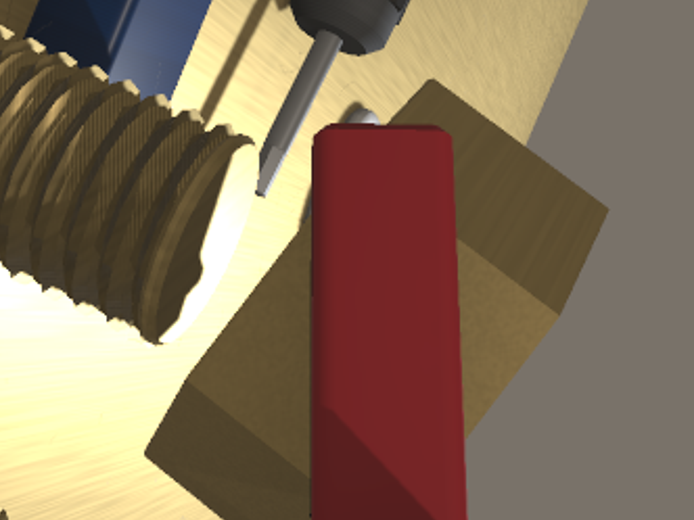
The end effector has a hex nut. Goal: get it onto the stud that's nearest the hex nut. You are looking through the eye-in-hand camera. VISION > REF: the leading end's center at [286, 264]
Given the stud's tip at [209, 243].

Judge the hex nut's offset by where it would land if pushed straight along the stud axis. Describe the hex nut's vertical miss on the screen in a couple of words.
Too far up
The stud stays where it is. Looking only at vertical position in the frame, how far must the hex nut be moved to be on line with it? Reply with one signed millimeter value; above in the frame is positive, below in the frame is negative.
-1.0 mm
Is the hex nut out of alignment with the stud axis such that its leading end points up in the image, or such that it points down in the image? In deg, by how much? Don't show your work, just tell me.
up, 13.2 deg
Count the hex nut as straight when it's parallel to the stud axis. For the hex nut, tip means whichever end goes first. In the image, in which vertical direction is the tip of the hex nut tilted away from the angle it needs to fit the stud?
Up
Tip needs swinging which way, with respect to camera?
Away from the camera.
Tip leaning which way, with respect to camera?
Toward the camera.
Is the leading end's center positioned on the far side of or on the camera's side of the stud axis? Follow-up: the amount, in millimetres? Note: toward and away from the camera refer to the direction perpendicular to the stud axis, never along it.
camera's side, 7.2 mm
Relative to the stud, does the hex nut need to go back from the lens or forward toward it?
Back from the lens, 7.2 mm.
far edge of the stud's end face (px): [232, 254]
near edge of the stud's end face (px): [182, 232]
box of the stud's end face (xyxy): [156, 144, 259, 342]
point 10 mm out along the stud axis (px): [316, 292]
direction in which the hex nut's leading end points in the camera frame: [-0.79, -0.60, 0.13]
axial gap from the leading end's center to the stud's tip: 8.2 mm
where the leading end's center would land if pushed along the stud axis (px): [193, 222]
